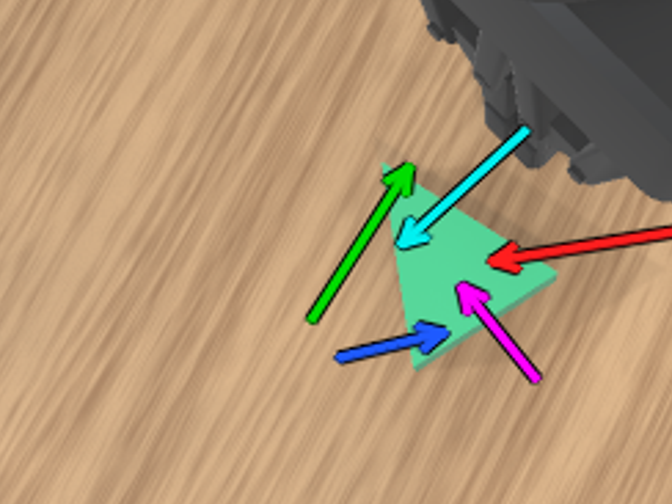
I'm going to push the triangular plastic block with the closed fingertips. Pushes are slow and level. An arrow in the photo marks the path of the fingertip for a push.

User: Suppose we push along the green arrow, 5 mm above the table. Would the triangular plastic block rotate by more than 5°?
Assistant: Yes.
